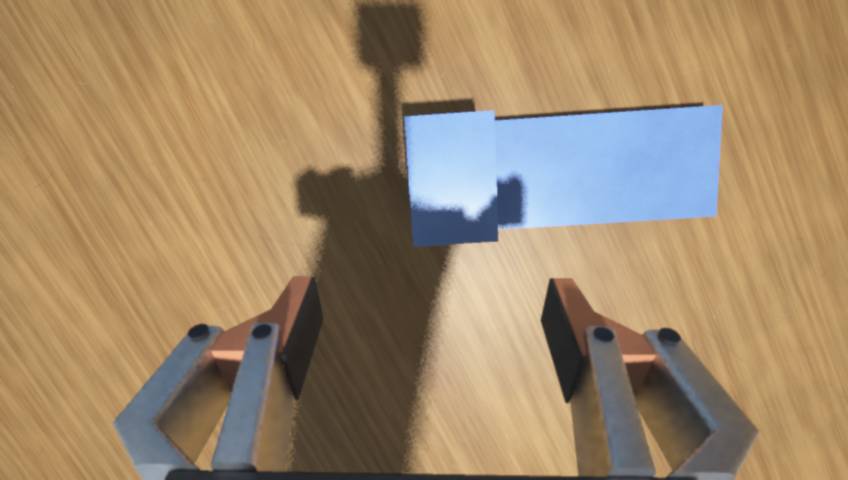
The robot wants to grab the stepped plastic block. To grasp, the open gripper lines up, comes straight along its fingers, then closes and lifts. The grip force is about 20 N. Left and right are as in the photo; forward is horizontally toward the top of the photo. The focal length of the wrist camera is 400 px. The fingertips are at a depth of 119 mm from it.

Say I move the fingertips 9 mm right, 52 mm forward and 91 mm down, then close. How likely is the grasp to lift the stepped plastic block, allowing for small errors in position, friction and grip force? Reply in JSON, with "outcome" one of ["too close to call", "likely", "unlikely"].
{"outcome": "likely"}
